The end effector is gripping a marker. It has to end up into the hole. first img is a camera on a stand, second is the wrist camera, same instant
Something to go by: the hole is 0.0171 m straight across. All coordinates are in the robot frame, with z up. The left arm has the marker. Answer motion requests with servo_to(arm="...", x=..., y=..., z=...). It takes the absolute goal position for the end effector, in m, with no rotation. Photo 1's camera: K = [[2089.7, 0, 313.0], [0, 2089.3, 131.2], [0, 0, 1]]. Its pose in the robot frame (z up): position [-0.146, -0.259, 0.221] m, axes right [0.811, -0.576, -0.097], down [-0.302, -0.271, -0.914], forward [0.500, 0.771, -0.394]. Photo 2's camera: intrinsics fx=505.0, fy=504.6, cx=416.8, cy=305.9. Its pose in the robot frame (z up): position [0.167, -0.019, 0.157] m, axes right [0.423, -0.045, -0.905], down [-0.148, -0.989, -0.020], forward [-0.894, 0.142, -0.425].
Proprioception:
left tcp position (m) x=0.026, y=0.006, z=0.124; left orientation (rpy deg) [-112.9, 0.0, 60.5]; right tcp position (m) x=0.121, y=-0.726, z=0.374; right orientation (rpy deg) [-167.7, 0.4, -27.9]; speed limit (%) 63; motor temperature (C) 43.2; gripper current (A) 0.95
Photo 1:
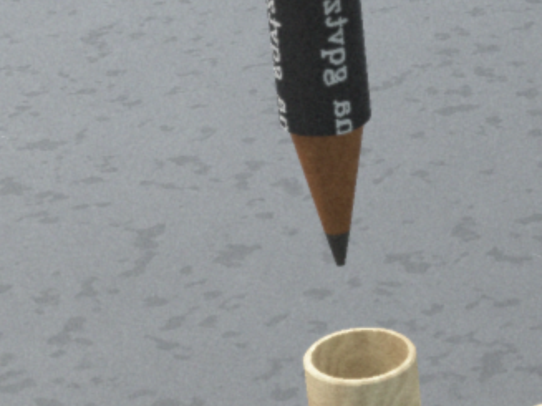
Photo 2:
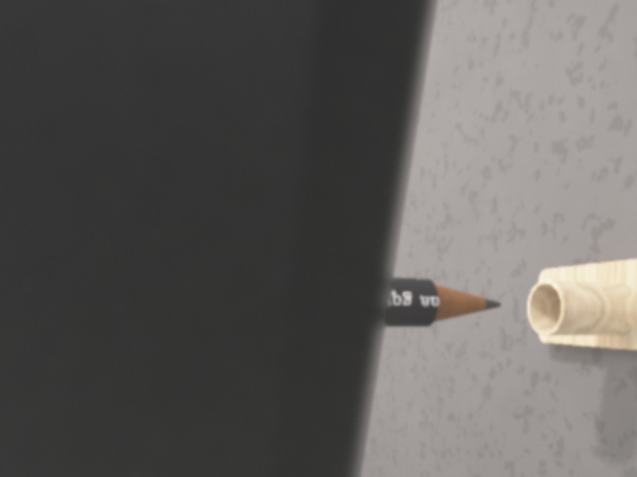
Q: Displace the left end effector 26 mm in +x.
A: servo_to(arm="left", x=0.052, y=0.006, z=0.124)
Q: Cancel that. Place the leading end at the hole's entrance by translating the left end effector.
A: servo_to(arm="left", x=0.027, y=0.005, z=0.106)
